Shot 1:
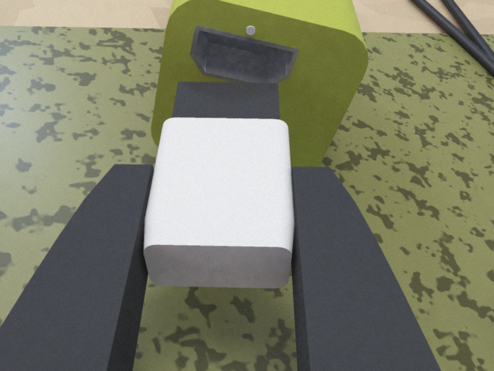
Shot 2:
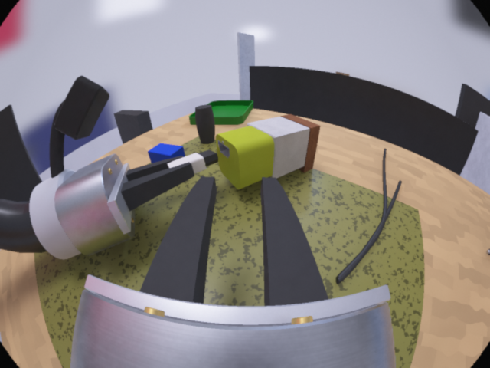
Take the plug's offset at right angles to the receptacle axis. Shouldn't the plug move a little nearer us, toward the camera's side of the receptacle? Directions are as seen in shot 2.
Yes

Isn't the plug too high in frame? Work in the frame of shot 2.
No

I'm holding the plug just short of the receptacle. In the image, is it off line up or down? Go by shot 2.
down

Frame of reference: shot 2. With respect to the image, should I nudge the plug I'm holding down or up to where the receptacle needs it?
up
